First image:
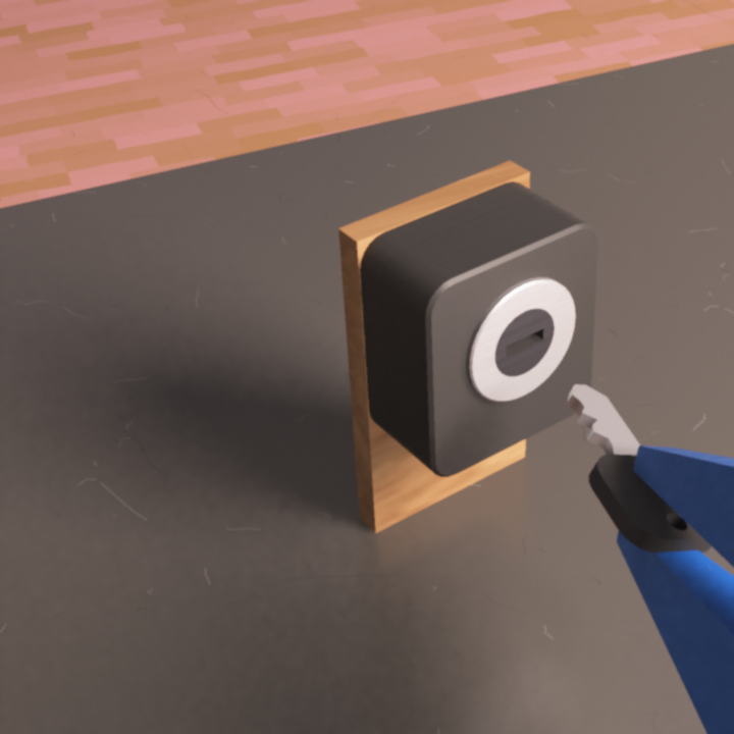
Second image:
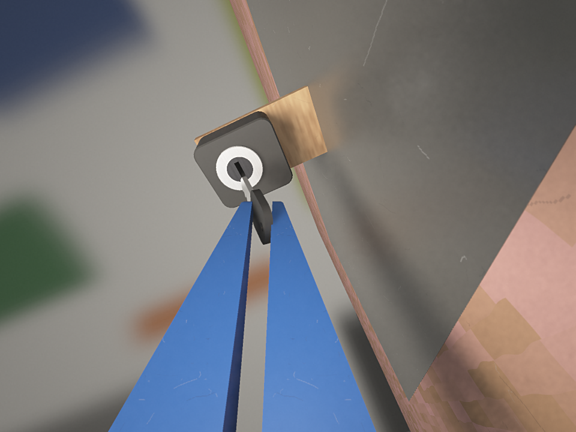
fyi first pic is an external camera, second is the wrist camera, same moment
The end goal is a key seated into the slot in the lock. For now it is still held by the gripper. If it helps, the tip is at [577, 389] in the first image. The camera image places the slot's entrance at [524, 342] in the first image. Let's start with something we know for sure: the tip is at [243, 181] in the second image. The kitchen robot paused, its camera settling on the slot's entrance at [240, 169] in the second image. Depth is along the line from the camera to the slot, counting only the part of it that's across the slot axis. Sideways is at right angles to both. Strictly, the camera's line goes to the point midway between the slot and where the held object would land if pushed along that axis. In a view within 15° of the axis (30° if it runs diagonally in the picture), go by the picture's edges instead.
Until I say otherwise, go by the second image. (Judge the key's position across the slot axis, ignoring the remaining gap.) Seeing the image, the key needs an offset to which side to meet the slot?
The left

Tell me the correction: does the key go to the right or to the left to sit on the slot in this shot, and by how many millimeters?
To the left, 1.4 millimeters

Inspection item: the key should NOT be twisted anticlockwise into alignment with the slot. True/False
False

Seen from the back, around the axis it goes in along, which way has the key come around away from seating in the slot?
Clockwise

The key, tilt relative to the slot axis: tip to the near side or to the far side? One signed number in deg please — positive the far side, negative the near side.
-9

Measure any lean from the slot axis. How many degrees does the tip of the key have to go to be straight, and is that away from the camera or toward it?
9°, away from the camera

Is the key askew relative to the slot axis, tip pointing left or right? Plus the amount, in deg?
left, 14°

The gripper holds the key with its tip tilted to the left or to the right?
The tip is tilted to the left.
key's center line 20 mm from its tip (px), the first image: [628, 464]
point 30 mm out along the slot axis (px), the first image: [631, 418]
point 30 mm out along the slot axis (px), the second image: [240, 192]
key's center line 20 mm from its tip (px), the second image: [254, 204]
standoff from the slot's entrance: 16.5 mm
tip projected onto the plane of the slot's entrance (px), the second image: [242, 170]
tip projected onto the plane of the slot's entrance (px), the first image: [521, 349]
